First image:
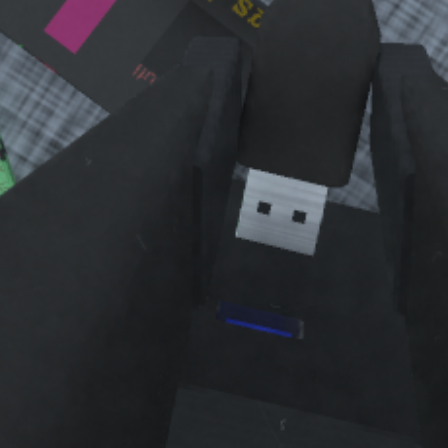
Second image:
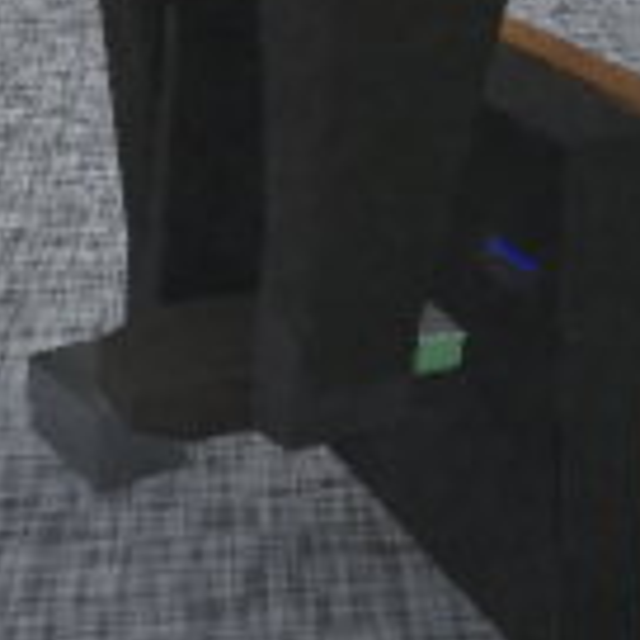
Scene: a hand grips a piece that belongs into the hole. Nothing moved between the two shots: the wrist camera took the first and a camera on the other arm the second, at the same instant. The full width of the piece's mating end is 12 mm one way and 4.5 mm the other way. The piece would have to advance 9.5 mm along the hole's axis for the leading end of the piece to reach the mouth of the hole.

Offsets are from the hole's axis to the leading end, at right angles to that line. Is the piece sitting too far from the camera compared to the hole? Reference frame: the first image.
Yes

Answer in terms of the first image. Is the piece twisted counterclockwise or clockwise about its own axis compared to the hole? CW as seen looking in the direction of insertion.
clockwise

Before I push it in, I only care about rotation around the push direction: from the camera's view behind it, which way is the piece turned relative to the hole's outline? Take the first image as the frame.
Clockwise

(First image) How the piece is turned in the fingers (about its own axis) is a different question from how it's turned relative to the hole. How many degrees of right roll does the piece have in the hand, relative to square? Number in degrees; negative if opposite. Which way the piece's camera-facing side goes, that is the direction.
-6

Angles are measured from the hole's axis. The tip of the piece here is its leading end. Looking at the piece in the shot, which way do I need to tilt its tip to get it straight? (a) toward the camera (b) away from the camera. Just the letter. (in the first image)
a

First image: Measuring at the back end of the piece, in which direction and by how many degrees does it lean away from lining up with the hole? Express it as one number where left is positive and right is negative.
+2°
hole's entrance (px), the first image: x=260, y=319
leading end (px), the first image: x=276, y=240
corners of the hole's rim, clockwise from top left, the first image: x=219, y=300, x=303, y=320, x=302, y=340, x=214, y=319
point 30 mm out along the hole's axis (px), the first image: x=310, y=123
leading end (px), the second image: x=437, y=325
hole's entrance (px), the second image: x=507, y=264
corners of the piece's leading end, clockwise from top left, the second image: x=415, y=285, x=465, y=331, x=461, y=366, x=412, y=319
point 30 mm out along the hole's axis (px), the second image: x=274, y=310
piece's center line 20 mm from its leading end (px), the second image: x=283, y=353
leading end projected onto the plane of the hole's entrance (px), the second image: x=507, y=310
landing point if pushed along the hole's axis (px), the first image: x=261, y=298
